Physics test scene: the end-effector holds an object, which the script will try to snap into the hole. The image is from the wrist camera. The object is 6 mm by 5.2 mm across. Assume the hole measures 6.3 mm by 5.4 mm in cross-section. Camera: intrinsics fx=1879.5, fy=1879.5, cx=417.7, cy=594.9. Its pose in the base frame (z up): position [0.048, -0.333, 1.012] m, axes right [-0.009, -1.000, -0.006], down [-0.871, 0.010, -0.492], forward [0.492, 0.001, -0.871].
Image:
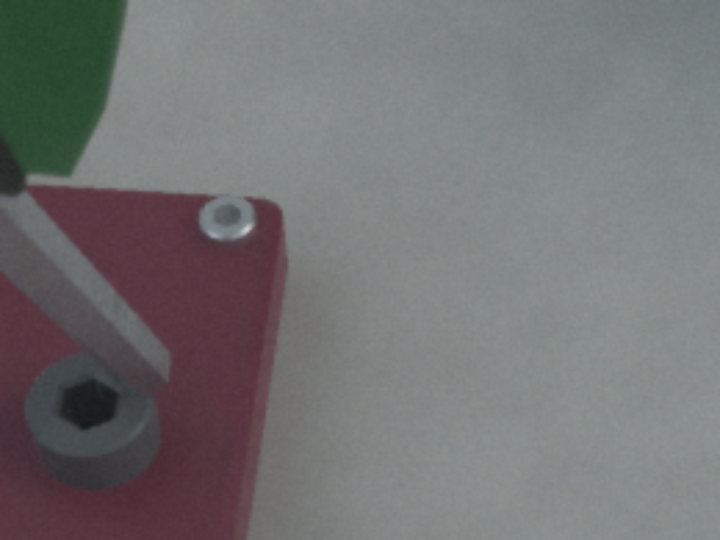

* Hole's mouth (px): (88, 401)
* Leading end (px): (144, 368)
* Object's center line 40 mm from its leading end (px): (10, 229)
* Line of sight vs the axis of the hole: 37°
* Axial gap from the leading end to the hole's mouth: 1.1 mm
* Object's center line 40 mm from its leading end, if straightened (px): (78, 68)
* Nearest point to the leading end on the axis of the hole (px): (86, 394)
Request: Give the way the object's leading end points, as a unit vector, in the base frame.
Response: [0.35, -0.12, -0.93]
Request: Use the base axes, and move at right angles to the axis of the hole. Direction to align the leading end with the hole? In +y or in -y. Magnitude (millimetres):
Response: +y, 5.5 mm
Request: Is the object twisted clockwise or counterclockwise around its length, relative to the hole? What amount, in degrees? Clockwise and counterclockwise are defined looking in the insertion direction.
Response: 0°
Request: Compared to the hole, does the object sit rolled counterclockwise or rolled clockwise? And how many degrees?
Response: 0°
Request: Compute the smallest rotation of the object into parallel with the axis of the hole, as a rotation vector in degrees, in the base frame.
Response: [7, 21, 0]
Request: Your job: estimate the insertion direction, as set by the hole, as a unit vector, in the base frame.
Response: [0.00, 0.00, -1.00]
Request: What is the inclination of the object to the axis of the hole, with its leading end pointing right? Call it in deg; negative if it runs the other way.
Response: 12
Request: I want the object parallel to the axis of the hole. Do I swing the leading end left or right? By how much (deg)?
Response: Left, 12°
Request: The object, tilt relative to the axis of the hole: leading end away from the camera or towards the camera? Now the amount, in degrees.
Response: Away, 18°
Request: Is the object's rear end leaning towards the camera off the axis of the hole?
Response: Yes
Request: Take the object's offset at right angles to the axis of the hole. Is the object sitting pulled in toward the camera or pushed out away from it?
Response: Pushed out away from the camera, 1.6 mm.
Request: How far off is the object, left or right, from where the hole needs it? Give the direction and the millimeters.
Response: 6.1 mm right
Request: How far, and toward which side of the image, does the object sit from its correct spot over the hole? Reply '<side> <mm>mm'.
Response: right 6.1mm
